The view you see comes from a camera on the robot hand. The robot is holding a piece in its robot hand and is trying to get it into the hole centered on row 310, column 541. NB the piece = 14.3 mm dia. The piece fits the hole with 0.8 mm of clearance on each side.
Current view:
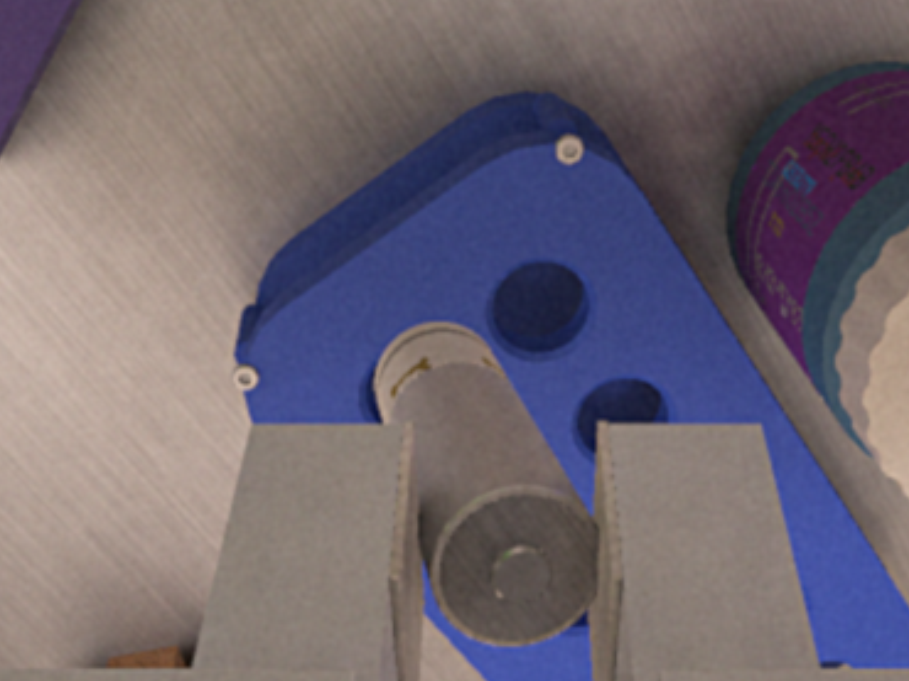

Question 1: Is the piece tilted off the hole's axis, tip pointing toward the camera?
No
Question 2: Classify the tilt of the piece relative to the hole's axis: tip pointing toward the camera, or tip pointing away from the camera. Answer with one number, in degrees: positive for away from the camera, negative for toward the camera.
7
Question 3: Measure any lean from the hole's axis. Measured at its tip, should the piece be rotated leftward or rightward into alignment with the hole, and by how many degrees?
Rightward, 6°
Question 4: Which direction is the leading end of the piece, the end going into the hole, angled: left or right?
left
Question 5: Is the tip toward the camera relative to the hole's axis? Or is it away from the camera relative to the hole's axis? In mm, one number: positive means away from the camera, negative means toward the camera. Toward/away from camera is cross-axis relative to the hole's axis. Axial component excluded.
-21.1
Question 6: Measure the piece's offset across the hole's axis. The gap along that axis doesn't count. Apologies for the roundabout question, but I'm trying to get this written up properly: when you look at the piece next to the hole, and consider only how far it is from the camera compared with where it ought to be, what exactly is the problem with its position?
It's too close to the camera
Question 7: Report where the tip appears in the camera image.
[436, 381]
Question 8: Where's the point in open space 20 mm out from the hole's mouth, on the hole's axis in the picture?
[558, 363]
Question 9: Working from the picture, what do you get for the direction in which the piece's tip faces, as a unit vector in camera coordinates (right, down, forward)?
[-0.18, -0.38, 0.91]
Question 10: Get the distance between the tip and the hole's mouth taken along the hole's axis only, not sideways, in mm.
60.1 mm
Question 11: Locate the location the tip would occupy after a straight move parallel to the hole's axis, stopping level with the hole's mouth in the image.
[415, 211]
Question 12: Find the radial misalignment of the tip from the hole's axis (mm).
26.4 mm
